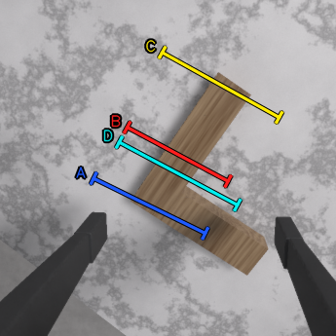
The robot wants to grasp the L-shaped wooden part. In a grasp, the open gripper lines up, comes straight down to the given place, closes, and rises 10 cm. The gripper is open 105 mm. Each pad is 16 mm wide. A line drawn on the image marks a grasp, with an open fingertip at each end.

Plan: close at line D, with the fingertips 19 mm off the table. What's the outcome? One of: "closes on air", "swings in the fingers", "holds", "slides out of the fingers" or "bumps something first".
closes on air
